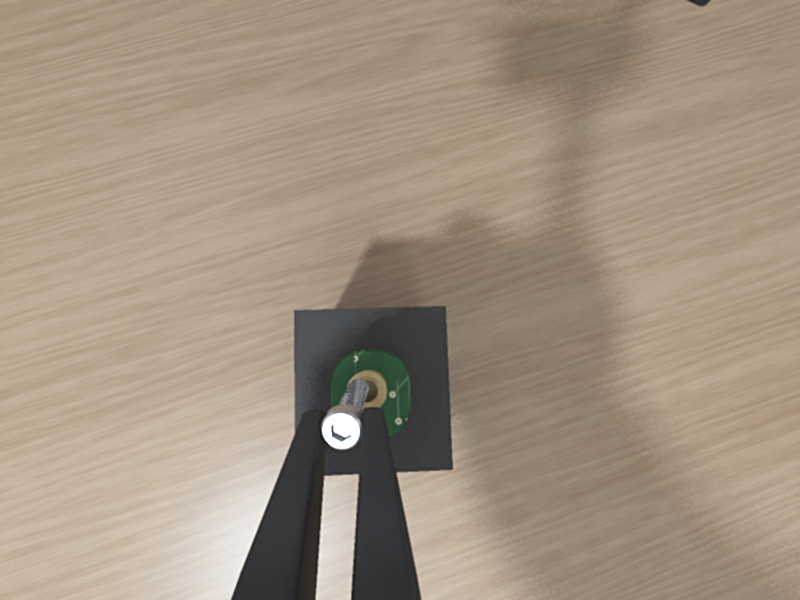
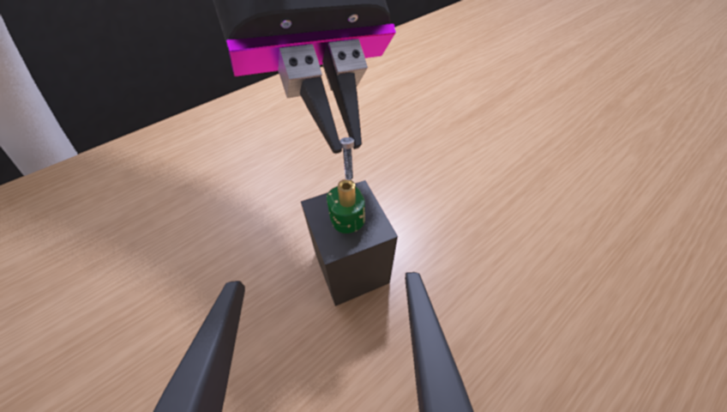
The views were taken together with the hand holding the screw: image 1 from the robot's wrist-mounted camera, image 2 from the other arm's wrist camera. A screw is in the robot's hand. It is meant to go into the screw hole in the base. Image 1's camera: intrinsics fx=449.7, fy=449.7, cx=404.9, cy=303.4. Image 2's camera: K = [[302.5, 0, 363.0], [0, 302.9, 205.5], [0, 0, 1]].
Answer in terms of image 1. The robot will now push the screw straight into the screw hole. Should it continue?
Not yet. Tilt the screw's tail end 4.5 degrees right and 15.7 degrees up in the image, pivoting on its tip. Move the screw 1.7 mm right and 1.4 mm down in the image. Then push it straight in.
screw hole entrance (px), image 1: [366, 391]
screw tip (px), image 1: [358, 387]
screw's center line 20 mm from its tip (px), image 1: [344, 422]
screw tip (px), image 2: [349, 178]
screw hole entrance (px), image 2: [346, 185]
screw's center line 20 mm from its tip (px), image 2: [347, 146]
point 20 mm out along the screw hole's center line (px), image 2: [344, 161]
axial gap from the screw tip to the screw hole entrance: 7.1 mm
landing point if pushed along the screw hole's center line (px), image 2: [349, 185]
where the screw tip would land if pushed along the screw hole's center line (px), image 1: [359, 385]

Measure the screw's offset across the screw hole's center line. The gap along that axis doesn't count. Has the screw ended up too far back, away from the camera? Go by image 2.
No

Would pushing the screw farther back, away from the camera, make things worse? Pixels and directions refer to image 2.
No
